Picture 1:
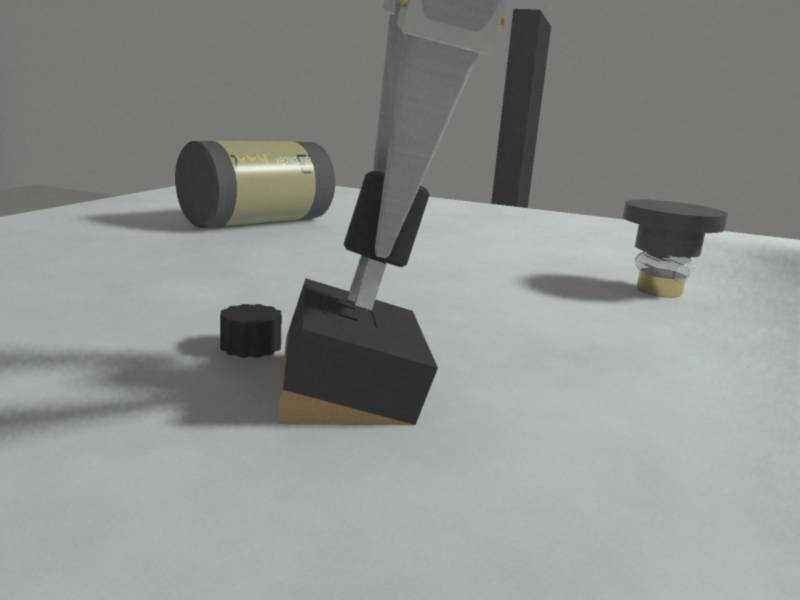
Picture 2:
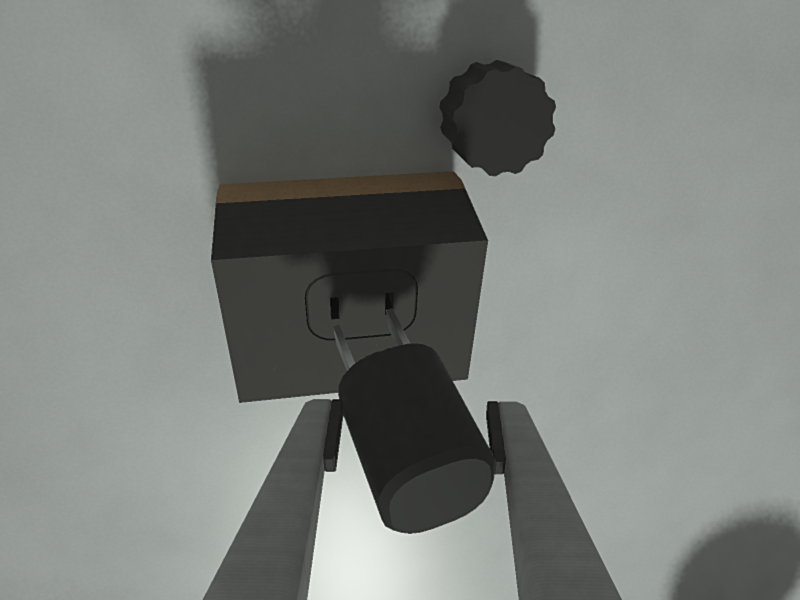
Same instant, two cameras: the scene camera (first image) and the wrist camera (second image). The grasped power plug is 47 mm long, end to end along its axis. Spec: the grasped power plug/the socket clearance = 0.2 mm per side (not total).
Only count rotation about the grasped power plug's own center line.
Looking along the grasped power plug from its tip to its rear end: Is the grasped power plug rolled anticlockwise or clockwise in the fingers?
clockwise
